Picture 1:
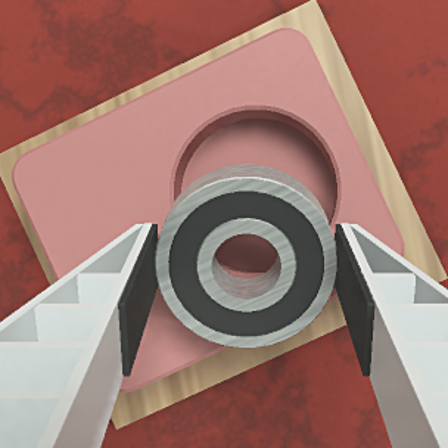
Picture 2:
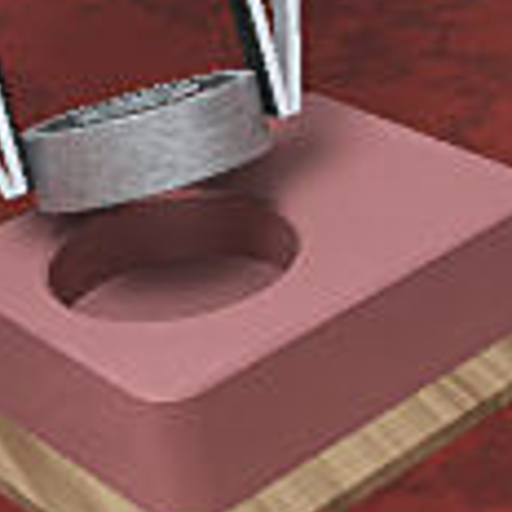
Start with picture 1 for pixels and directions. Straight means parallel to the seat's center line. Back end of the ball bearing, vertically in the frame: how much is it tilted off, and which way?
20°, down
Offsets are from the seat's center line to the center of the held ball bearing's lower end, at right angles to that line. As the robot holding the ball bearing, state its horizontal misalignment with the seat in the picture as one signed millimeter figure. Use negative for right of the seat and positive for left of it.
+1.3 mm
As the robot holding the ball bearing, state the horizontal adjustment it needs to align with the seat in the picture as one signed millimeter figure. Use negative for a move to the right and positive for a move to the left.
-1.3 mm
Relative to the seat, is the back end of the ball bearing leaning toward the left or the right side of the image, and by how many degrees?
Toward the right side, 4 degrees
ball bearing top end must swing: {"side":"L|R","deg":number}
{"side":"L","deg":4}
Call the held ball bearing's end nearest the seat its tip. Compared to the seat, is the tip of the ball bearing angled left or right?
Left.
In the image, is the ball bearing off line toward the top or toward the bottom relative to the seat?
Toward the bottom
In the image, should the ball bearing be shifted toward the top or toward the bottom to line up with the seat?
Toward the top
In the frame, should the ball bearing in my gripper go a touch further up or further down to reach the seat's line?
up
